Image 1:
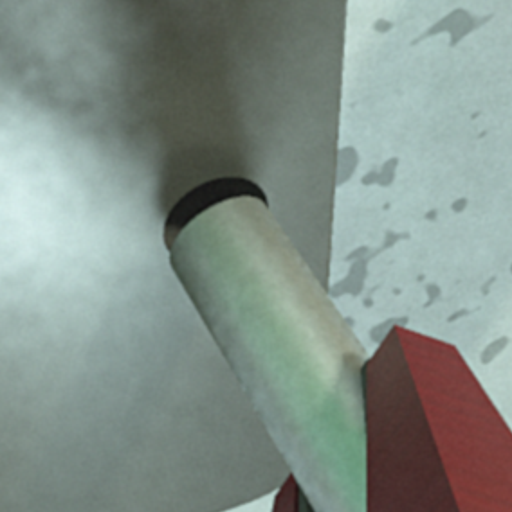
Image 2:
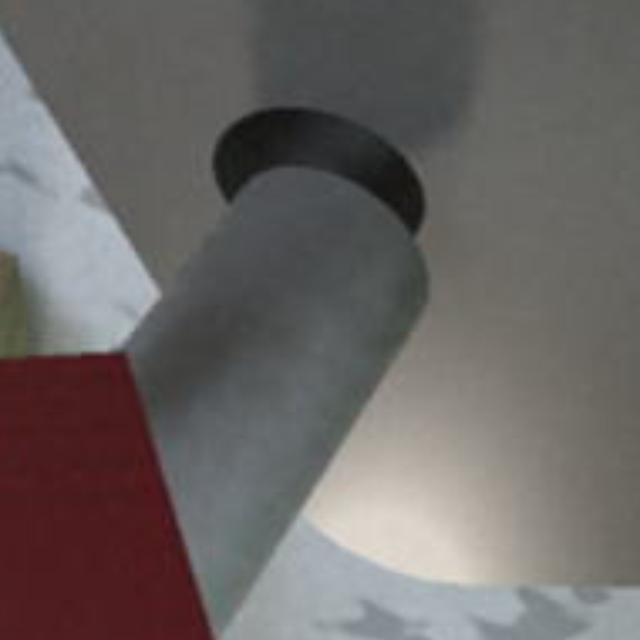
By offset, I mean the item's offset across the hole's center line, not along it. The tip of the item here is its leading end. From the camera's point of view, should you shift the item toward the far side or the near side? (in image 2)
The near side
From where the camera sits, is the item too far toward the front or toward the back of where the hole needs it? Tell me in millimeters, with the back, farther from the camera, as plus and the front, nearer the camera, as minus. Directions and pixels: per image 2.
+0.6 mm
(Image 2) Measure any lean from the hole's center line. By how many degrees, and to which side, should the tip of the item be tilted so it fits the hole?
12.7° to the left
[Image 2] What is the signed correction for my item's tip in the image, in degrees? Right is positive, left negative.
-12.7°
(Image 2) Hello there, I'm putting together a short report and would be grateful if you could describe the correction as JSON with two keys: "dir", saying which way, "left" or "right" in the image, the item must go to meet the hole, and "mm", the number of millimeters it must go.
{"dir": "left", "mm": 1.7}
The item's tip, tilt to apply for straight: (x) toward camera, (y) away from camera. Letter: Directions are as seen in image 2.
x
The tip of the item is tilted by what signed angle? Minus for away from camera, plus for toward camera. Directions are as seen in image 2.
-3.7°
